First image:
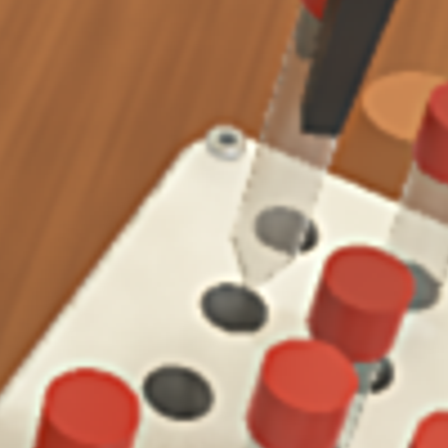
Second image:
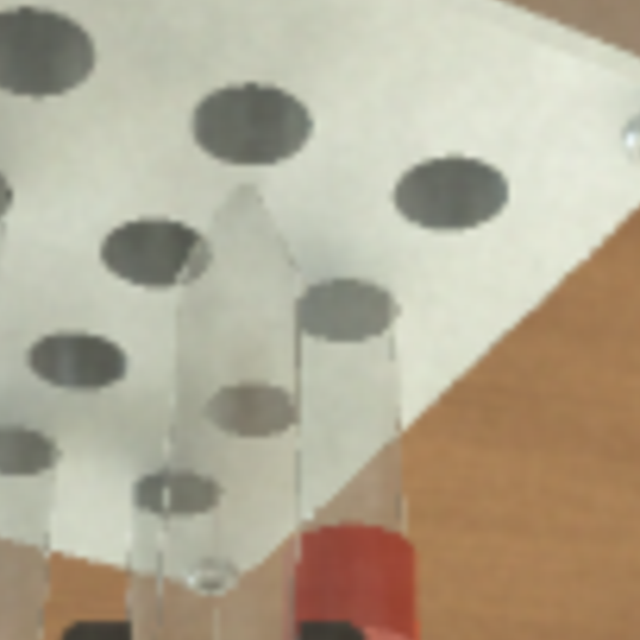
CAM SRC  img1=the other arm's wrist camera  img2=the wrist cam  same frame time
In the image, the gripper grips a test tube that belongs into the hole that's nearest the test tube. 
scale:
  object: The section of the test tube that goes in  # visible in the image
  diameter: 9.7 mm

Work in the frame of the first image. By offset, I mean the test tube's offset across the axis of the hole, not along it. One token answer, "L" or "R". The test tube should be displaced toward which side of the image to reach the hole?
L
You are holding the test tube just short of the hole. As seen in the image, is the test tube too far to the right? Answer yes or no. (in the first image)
Yes
